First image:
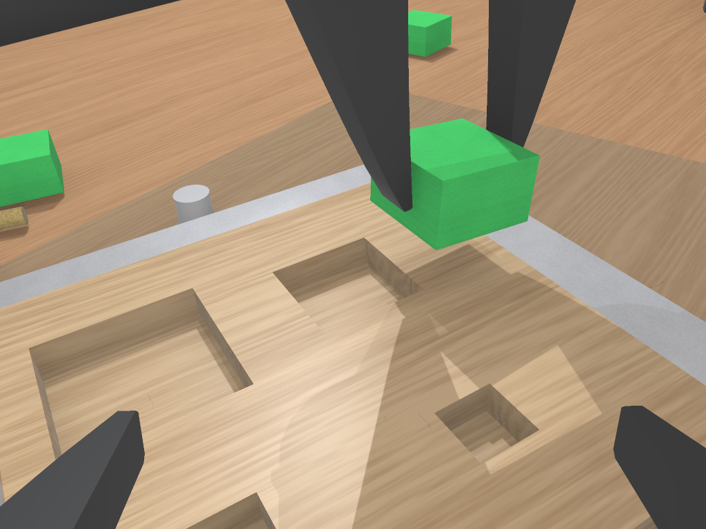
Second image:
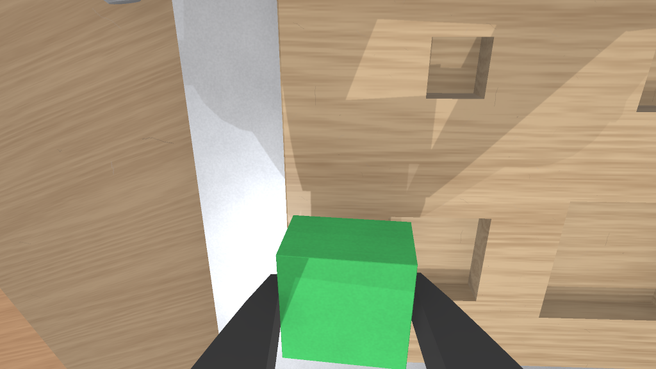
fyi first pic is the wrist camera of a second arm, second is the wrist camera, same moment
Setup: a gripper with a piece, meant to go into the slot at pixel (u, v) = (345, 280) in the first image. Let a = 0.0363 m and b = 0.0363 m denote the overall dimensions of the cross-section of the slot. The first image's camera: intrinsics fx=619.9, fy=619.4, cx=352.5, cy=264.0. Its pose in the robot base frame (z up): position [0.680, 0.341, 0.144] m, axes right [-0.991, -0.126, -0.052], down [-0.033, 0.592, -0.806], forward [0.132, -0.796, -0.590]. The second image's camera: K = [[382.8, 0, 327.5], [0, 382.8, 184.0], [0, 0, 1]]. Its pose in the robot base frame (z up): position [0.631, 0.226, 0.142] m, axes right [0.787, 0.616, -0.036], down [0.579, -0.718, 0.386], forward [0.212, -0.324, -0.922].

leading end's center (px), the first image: (446, 211)
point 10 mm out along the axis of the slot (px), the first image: (344, 255)
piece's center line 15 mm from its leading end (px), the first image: (451, 167)
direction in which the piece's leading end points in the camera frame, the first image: [-0.02, 0.84, 0.54]
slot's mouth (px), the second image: (434, 260)
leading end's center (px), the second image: (349, 267)
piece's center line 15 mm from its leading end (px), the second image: (346, 298)
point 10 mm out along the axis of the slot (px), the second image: (440, 277)
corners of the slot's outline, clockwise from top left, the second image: (388, 216), (491, 218), (476, 301), (382, 298)
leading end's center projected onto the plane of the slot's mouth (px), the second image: (348, 234)
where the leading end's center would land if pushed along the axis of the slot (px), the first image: (444, 263)
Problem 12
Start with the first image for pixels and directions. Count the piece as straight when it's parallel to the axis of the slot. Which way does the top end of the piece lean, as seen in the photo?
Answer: Right
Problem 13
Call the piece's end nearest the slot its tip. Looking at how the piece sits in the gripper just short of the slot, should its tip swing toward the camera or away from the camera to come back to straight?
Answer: Its tip should swing 3° away from the camera.
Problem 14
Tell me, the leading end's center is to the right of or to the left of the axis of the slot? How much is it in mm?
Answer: right, 32.6 mm
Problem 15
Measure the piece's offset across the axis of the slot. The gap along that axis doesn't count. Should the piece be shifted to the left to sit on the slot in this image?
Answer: Yes
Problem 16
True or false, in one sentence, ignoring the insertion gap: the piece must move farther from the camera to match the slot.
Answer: False, it must not move farther from the camera.
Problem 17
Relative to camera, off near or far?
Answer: Far
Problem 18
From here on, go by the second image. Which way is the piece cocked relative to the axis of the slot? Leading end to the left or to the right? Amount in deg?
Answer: right, 5 degrees
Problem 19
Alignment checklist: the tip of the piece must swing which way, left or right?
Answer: left
